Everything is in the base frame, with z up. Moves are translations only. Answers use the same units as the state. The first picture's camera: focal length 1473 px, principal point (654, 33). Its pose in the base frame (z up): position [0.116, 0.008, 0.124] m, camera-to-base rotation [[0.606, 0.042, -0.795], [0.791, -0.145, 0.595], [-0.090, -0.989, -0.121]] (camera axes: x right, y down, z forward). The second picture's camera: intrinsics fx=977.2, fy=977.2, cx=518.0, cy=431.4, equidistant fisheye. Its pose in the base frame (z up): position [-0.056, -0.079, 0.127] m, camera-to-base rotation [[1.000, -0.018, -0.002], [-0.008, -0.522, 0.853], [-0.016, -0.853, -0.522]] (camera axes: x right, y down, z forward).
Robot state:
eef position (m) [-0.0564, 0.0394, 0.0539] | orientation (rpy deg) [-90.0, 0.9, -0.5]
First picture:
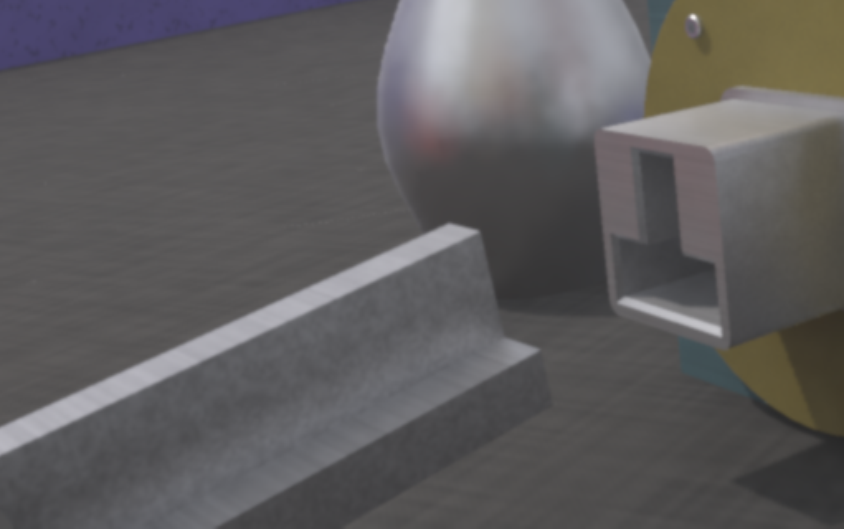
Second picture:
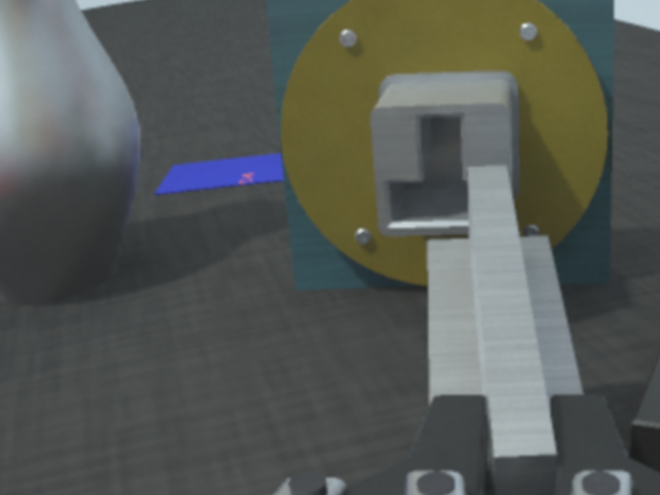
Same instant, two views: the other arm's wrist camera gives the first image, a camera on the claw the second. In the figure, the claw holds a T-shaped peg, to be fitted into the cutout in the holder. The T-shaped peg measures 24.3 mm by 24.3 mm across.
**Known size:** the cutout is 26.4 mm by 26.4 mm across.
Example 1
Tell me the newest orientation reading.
[-90.0, 0.9, -0.5]
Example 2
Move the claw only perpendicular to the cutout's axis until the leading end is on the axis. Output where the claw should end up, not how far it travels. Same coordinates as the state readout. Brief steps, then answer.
Now at [-0.0564, 0.0394, 0.0539]
Move by [-0.0121, 0.0001, -0.0008]
x: -0.0564 - 0.0121 = -0.0685
y: 0.0394 + 0.0001 = 0.0395
z: 0.0539 - 0.0008 = 0.0531
=> [-0.0685, 0.0395, 0.0531]
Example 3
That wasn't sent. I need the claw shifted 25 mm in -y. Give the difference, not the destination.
[0.0000, -0.0250, 0.0000]
